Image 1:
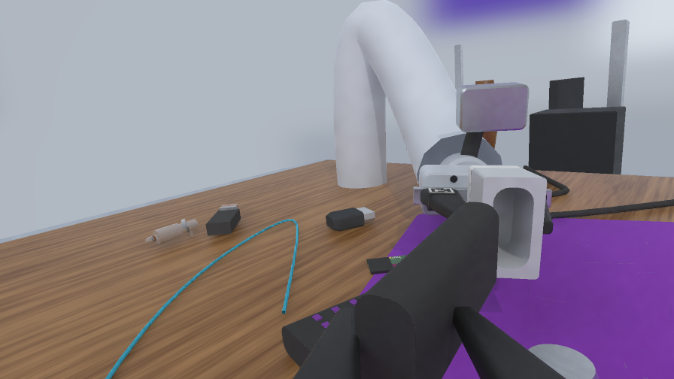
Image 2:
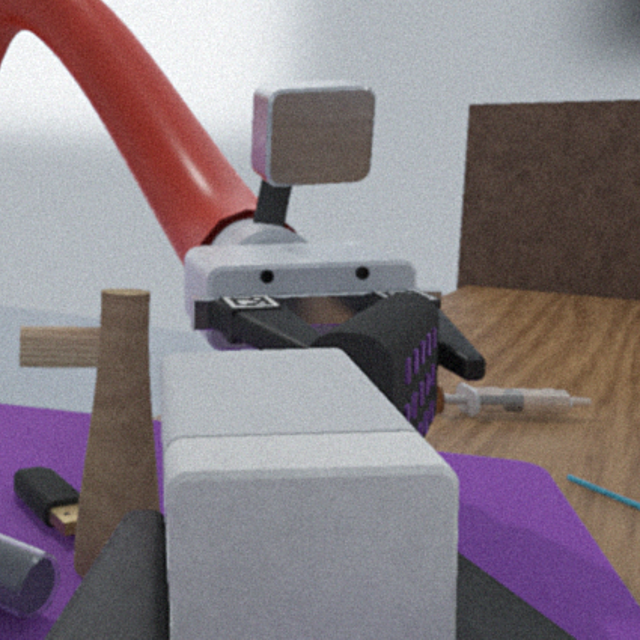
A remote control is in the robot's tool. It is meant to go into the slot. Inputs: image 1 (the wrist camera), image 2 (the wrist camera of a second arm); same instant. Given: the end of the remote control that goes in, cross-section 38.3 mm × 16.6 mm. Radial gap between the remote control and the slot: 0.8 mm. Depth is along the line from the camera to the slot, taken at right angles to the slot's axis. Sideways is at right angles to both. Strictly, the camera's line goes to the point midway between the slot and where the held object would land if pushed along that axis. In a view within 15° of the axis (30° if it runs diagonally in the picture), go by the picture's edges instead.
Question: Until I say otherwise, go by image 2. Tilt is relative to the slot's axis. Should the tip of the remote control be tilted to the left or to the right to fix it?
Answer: The tip should be tilted to the right.
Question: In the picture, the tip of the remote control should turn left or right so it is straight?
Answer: right
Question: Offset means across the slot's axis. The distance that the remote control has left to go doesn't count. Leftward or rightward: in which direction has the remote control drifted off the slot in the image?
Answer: Rightward
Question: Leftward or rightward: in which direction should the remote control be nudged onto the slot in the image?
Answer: Leftward
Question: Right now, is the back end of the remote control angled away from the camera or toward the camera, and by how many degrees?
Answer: Away from the camera, 16 degrees
